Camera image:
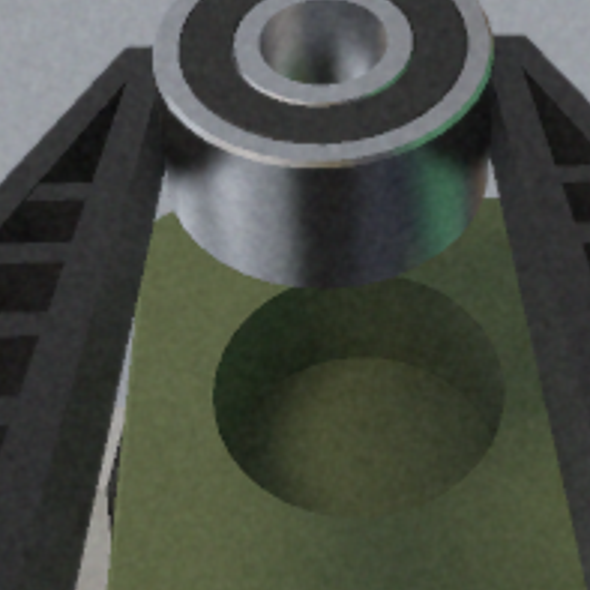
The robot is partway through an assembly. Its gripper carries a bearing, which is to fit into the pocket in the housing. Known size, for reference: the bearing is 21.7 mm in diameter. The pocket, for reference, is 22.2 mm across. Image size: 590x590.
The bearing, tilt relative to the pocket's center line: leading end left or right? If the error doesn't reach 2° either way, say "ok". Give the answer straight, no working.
ok
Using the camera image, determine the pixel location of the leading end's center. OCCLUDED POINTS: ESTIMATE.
(328, 161)
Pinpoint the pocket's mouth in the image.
(358, 386)
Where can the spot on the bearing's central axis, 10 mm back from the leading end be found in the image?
(323, 50)
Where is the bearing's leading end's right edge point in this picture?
(488, 155)
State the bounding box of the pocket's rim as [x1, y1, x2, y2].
[213, 272, 504, 517]
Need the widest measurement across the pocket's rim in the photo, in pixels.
291
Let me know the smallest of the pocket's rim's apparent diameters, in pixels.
244
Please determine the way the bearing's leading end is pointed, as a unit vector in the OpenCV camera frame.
[0.01, 0.81, 0.58]
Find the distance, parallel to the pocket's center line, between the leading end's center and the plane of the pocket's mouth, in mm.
24.5 mm
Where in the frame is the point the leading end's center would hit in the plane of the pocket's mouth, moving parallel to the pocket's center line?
(337, 390)
